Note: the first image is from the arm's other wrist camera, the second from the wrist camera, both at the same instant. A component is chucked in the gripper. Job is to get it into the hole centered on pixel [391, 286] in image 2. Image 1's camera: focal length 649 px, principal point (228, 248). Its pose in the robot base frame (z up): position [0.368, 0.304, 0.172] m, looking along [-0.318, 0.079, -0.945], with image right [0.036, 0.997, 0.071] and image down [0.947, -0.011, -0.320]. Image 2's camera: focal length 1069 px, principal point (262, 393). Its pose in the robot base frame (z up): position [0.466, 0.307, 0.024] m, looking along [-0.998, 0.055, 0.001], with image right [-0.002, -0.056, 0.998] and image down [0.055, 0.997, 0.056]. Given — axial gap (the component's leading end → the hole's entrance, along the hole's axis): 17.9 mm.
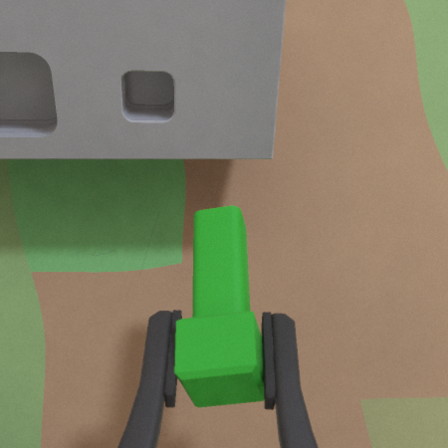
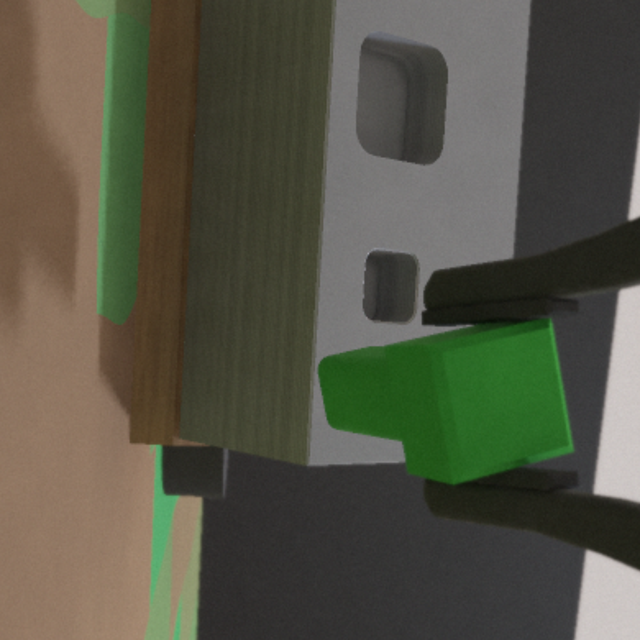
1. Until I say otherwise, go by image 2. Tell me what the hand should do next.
Tilt the component's tail end 2° down in the image and 18° away from the camera, pivoting on its tip. Twist it 14° clockwise, as seen from its tail end. Shift the component 15.5 mm up in the image and 22.1 mm away from the camera. Then guide it straight in.
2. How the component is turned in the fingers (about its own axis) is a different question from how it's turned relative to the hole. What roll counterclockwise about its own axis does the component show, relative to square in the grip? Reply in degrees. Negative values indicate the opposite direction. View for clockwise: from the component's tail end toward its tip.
12
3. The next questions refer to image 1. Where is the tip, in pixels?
(220, 223)
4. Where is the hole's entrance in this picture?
(148, 97)
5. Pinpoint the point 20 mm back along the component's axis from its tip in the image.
(221, 299)
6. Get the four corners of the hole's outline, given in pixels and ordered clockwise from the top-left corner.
(120, 71), (173, 72), (174, 121), (123, 121)
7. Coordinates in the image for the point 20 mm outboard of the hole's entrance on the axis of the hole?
(145, 136)
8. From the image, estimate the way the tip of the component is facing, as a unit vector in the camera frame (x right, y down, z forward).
[-0.02, -0.80, 0.60]
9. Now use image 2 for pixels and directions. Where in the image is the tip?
(356, 387)
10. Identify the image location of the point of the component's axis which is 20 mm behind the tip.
(421, 393)
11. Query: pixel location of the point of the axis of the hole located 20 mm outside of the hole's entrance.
(483, 286)
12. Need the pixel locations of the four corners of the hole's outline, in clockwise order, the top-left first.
(367, 248), (419, 254), (414, 323), (363, 319)
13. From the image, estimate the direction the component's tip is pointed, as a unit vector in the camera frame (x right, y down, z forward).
[-0.31, -0.04, 0.95]
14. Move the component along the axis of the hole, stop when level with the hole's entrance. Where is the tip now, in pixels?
(279, 379)
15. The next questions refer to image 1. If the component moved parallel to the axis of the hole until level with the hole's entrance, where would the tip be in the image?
(216, 183)
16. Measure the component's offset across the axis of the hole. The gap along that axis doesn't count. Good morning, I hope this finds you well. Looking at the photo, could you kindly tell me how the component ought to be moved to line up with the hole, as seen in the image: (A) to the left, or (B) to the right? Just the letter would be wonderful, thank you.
A
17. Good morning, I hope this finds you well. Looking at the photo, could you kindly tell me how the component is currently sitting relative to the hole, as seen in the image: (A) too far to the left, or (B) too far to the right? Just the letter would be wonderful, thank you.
B
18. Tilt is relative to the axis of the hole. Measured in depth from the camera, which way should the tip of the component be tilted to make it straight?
Away from the camera
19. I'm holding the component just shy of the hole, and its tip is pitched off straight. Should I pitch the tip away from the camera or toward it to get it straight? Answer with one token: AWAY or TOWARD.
AWAY
